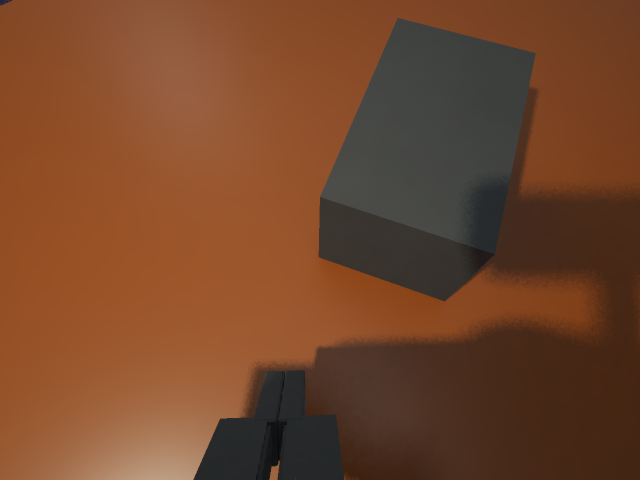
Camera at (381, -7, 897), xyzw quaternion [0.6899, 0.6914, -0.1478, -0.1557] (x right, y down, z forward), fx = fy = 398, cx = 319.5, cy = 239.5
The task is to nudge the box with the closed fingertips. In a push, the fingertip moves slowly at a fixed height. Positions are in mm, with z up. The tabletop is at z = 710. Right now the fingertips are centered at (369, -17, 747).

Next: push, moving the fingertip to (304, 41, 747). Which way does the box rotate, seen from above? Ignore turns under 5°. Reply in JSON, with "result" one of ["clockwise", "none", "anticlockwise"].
{"result": "anticlockwise"}
